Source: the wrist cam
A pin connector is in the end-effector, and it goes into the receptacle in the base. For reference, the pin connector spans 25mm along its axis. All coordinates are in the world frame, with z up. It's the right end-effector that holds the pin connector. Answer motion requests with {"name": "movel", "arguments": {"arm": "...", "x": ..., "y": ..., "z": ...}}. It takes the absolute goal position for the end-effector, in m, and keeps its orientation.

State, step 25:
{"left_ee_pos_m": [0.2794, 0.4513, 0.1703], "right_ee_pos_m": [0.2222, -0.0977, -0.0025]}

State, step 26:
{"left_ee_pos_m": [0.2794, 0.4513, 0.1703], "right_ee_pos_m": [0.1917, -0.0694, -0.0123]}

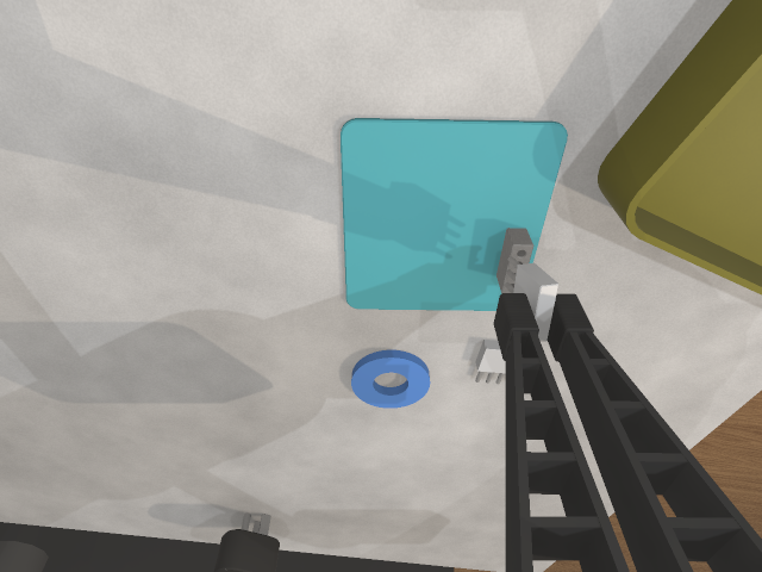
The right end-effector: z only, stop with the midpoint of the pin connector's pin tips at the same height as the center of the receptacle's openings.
{"name": "movel", "arguments": {"arm": "right", "x": 0.1917, "y": -0.0694, "z": -0.0166}}
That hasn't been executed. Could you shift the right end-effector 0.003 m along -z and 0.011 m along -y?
{"name": "movel", "arguments": {"arm": "right", "x": 0.1917, "y": -0.0804, "z": -0.0153}}
